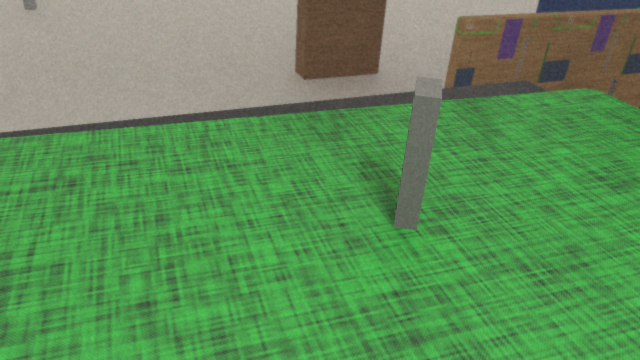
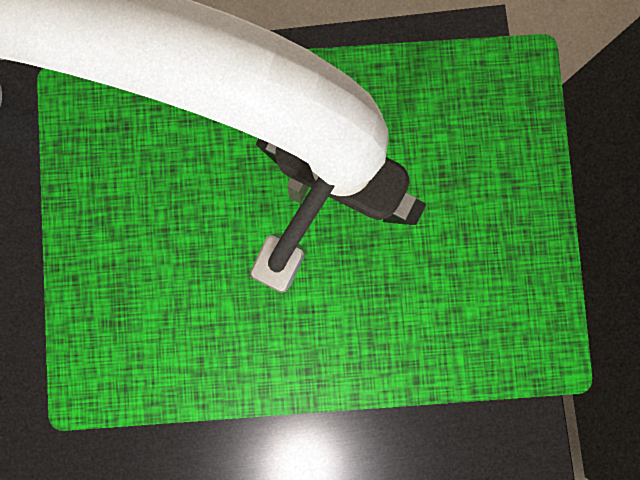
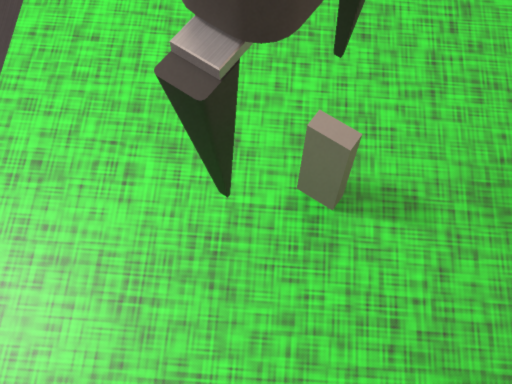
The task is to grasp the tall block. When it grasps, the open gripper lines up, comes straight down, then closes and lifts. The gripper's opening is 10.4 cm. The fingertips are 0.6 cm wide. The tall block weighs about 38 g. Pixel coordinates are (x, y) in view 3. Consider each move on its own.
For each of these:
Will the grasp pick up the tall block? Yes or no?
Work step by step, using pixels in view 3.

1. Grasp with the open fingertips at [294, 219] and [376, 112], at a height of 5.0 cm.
Way in: clear.
The fingers overlap it by 3.9 cm from their tips.
Width at the pads: 1.5 cm
Once gripped, the pads press on it head-on.
Weight: about 38 g
Center of mass: [326, 163], 0.7 cm horizontally from the middle of where it's gripped
The pads can hold that.
Answer: Yes

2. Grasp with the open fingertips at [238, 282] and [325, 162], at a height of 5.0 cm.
Way in: a finger hits the tall block at [331, 129].
Answer: No

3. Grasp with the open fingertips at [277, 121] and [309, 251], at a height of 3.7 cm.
Way in: clear.
Between the pads: nothing. They close 0.6 cm to the side of it.
Answer: No

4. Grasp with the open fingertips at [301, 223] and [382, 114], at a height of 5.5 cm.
Way in: clear.
The fingers overlap it by 3.5 cm from their tips.
Width at the pads: 1.4 cm
Once gripped, the pads press on it head-on.
Weight: about 38 g
Center of mass: [326, 163], 1.3 cm horizontally from the middle of where it's gripped
The pads can hold that.
Answer: Yes

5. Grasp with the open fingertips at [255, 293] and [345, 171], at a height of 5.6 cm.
Way in: a finger hits the tall block at [350, 143].
Answer: No

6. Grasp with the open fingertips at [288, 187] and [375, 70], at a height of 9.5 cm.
Way in: clear.
Between the pads: nothing. They close 0.6 cm short of it.
Answer: No
